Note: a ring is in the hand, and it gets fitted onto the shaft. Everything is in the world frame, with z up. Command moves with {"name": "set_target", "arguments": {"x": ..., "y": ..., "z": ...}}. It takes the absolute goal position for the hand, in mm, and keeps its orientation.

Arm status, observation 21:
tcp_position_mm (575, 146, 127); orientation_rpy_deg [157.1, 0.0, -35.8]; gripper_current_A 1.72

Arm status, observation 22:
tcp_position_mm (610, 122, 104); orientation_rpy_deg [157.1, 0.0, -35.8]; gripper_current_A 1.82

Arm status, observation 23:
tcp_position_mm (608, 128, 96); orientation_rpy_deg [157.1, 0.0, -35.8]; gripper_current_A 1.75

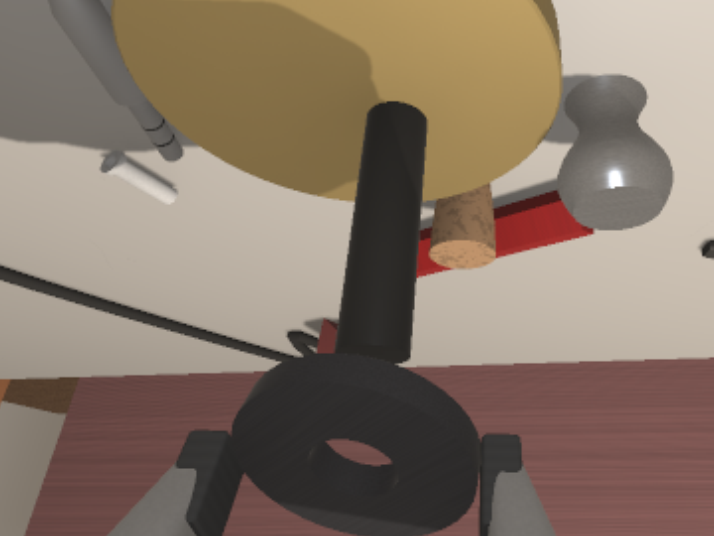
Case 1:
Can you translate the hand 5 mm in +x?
{"name": "set_target", "arguments": {"x": 613, "y": 128, "z": 96}}
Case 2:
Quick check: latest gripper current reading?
1.75 A
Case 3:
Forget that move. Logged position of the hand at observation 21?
(575, 146, 127)
